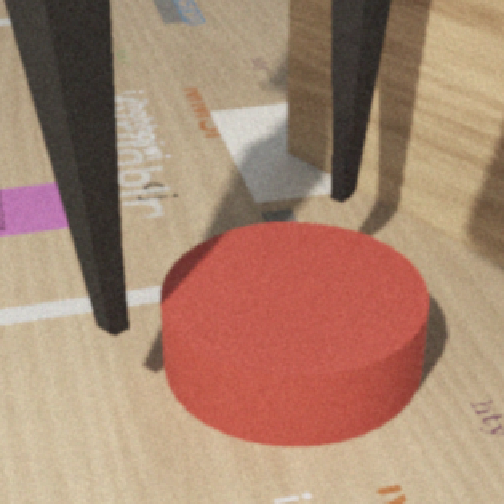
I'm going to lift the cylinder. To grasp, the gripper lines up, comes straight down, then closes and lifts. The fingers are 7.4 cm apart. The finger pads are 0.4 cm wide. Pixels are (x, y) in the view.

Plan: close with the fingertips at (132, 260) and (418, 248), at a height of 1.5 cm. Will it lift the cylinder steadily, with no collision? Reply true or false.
false
